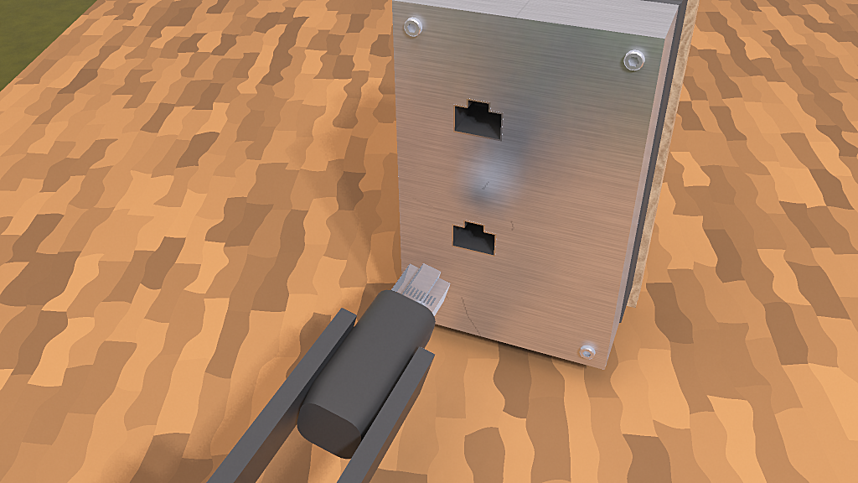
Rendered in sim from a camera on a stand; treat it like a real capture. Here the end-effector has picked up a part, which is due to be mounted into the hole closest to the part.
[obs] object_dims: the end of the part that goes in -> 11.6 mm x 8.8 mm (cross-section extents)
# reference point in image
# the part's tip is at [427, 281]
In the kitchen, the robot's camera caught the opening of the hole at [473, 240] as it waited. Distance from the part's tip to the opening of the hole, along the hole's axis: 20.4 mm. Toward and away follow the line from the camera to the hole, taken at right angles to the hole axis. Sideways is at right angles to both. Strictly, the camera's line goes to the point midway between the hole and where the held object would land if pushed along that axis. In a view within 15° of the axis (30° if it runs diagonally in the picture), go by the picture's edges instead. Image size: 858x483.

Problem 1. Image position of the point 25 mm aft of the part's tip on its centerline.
[386, 343]
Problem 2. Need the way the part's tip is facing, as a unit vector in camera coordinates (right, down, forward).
[0.38, -0.53, 0.76]
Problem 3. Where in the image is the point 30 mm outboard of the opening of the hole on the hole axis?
[432, 308]
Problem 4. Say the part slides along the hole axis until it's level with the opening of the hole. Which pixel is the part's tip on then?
[455, 237]
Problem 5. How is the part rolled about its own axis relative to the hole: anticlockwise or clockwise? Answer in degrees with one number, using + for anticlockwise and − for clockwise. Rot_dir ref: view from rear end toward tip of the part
-15
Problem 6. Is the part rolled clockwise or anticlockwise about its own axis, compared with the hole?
clockwise
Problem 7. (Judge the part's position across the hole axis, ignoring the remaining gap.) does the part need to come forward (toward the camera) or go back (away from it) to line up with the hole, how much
forward, 2.8 mm
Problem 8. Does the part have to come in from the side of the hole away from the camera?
Yes
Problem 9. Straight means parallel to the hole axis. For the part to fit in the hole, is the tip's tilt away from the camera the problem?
Yes
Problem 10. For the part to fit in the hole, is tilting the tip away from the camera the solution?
No
